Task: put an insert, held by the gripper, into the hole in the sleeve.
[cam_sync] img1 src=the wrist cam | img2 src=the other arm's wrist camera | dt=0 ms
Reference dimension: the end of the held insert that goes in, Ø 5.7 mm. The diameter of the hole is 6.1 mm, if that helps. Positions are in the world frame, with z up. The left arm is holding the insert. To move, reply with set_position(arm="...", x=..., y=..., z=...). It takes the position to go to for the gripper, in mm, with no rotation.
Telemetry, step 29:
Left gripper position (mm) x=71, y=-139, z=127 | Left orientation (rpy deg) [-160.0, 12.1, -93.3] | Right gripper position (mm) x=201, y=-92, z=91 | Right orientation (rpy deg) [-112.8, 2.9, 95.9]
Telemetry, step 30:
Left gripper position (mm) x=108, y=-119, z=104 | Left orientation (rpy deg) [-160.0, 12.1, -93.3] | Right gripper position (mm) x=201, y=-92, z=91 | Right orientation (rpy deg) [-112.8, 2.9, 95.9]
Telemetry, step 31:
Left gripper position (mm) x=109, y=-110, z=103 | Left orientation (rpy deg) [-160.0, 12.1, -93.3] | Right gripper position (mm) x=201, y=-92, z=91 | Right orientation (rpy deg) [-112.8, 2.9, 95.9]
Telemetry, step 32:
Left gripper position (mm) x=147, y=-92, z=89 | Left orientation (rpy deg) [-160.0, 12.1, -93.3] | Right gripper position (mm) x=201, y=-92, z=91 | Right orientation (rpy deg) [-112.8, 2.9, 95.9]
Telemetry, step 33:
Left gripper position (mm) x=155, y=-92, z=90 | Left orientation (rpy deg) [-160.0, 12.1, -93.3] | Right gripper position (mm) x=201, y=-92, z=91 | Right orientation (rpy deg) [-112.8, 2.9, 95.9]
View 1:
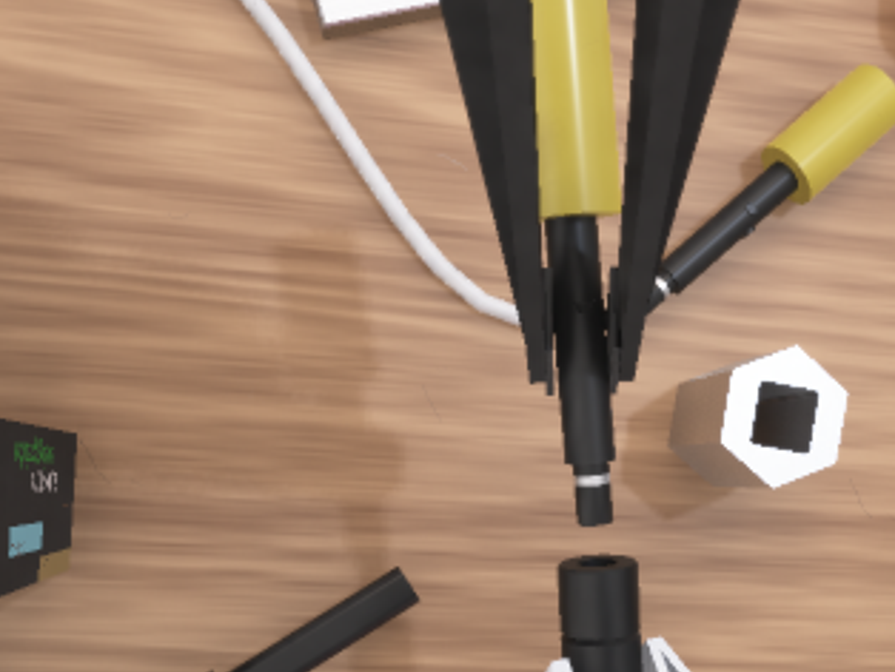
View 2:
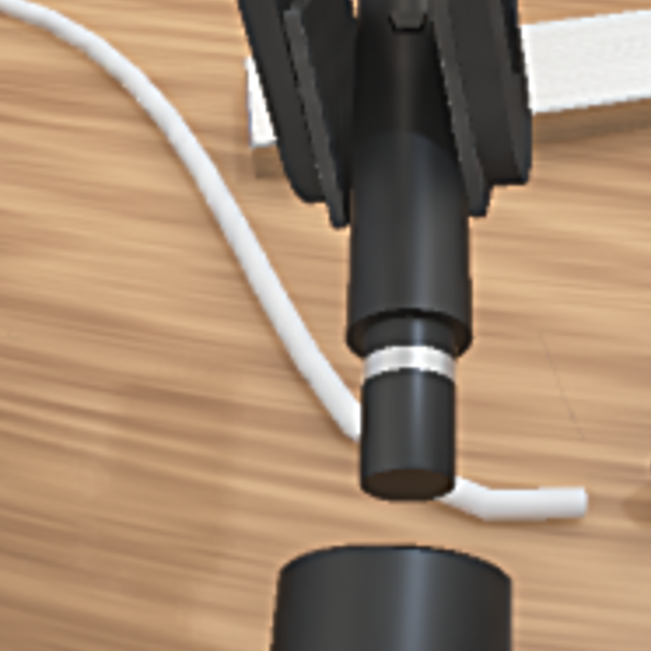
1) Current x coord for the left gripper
155
